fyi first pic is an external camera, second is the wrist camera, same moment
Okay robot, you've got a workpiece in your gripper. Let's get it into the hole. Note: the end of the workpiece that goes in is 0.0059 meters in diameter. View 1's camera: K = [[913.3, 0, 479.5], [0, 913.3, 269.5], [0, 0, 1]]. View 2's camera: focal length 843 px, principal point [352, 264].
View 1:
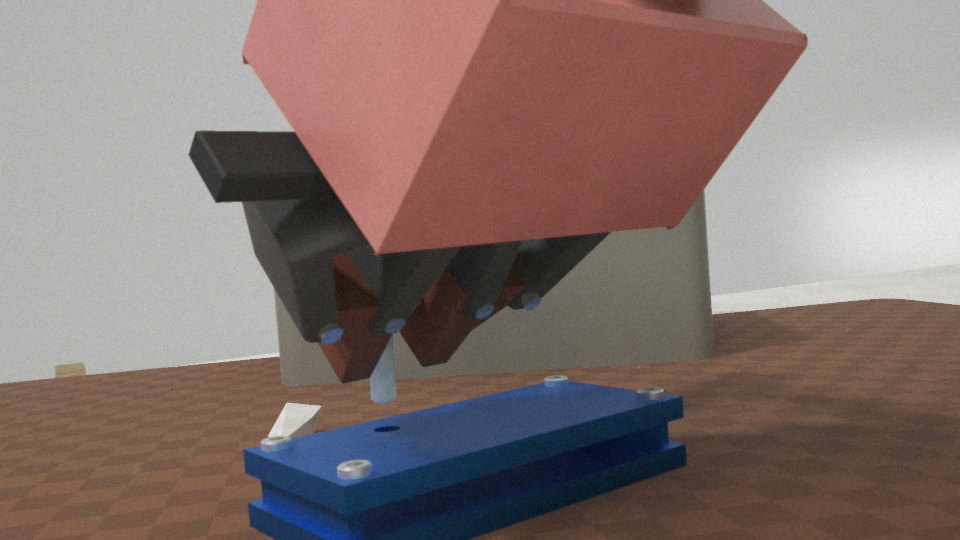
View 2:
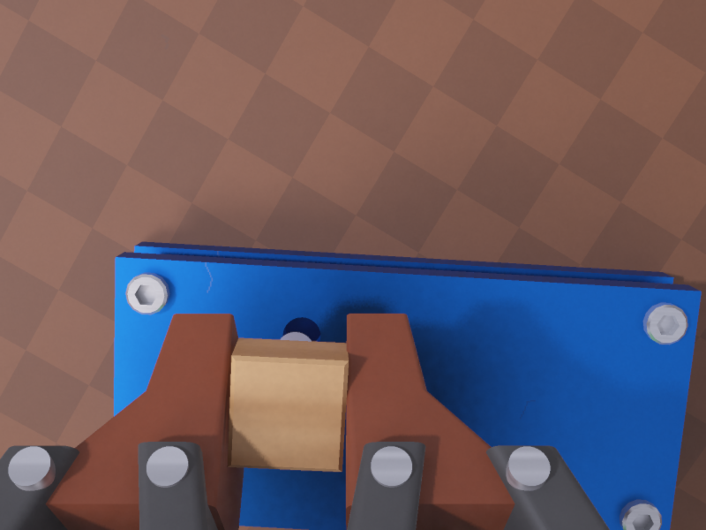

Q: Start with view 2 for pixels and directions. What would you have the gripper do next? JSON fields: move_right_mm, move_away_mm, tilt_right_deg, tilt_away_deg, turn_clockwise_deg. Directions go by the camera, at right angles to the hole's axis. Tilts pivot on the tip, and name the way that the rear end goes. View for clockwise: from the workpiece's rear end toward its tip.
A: {"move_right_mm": 0.5, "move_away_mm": -0.6, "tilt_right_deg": -2, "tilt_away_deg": 2, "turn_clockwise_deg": 0}
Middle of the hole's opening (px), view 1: [387, 428]
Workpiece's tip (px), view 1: [383, 400]
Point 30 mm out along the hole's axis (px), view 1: [376, 300]
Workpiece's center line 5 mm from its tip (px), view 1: [382, 379]
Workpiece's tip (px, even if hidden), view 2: [295, 349]
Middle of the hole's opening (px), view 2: [301, 335]
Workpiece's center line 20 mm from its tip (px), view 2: [290, 387]
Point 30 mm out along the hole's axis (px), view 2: [287, 395]
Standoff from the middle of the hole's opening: 6.7 mm
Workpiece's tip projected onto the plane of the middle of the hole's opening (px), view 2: [298, 338]
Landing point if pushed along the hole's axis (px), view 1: [386, 429]

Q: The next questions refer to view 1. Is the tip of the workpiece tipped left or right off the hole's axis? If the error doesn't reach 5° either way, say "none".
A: none
